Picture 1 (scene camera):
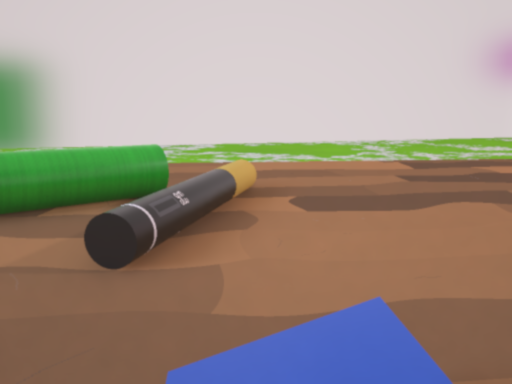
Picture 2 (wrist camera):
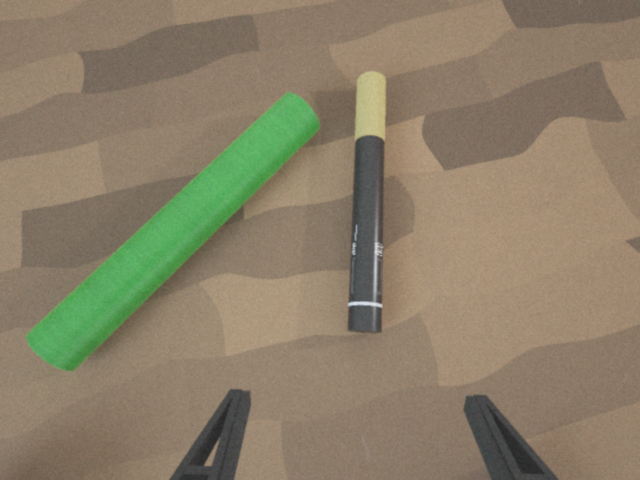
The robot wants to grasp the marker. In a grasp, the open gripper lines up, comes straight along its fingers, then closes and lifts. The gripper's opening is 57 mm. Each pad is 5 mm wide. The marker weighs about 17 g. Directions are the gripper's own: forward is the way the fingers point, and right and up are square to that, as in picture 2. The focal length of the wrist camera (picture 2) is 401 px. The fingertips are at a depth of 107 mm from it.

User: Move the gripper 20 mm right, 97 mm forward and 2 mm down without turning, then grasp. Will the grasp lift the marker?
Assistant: Yes.

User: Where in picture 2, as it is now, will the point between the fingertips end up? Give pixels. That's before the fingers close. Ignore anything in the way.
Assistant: [384, 256]
